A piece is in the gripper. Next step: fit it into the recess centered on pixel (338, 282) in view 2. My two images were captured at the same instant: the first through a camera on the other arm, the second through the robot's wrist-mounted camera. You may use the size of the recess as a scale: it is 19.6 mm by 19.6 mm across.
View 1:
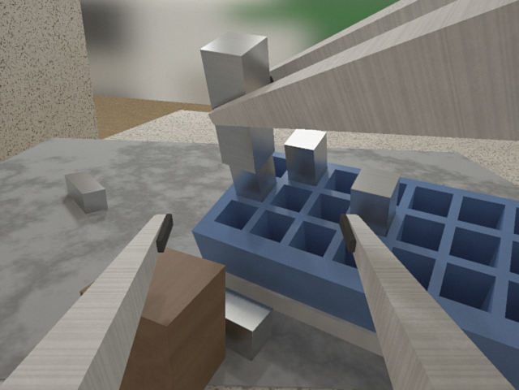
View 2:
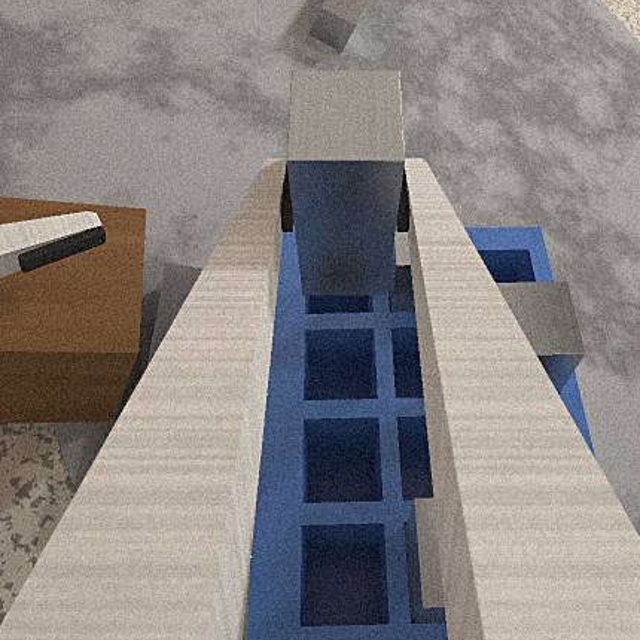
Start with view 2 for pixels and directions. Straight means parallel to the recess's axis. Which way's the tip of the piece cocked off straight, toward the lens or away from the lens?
Away
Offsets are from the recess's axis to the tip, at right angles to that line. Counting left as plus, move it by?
2 mm
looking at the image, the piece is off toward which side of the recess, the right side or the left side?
the right side
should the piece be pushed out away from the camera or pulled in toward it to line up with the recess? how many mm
pushed out away from the camera, 17 mm
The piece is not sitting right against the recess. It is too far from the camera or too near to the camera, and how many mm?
Too near to the camera, by 17 mm.
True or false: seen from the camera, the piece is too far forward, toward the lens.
True
